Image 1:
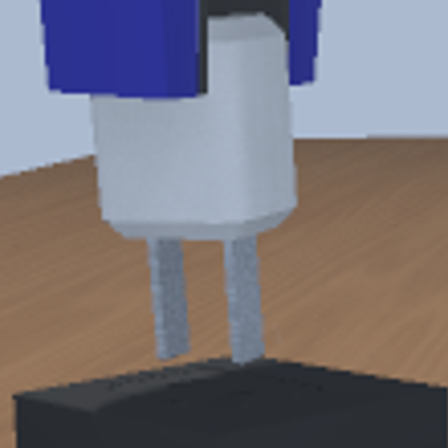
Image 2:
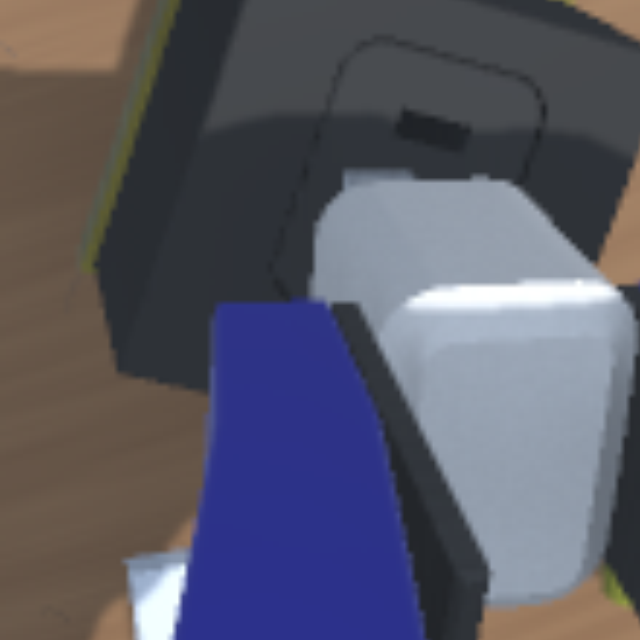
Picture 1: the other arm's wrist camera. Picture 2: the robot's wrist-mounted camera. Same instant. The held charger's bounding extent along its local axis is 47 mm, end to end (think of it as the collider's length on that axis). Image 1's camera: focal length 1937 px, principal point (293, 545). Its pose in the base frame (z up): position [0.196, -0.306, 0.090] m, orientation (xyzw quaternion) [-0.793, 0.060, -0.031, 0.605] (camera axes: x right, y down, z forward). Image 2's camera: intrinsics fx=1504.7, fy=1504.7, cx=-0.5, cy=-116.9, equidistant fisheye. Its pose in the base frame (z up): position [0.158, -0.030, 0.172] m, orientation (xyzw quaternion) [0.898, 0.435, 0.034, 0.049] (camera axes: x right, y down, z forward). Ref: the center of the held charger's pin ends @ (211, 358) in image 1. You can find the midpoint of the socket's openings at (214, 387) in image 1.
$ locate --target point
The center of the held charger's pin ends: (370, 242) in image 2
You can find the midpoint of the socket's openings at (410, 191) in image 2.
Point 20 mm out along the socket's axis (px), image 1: (210, 251)
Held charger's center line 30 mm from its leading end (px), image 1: (194, 146)
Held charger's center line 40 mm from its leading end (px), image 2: (479, 428)
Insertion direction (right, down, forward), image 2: [-0.02, -0.12, 0.99]
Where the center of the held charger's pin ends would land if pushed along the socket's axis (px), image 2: (356, 223)
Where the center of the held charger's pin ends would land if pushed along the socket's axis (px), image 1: (212, 395)
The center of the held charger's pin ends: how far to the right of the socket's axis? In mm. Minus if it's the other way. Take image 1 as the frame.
-0.4
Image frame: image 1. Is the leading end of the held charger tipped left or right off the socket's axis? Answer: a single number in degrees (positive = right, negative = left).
3
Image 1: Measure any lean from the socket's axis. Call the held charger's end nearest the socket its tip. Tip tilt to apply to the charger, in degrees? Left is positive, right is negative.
+3°
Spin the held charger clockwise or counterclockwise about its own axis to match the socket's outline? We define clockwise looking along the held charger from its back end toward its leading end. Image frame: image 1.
Clockwise
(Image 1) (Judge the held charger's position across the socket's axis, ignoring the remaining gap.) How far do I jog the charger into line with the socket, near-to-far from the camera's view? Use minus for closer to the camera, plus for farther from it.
+6.1 mm
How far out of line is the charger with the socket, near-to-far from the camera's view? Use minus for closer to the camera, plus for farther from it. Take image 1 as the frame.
-6.1 mm
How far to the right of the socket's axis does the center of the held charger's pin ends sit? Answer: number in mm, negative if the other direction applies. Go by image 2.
-5.3
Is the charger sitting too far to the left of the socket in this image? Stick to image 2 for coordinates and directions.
Yes
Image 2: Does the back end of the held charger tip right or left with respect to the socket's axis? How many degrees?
Left, 3°
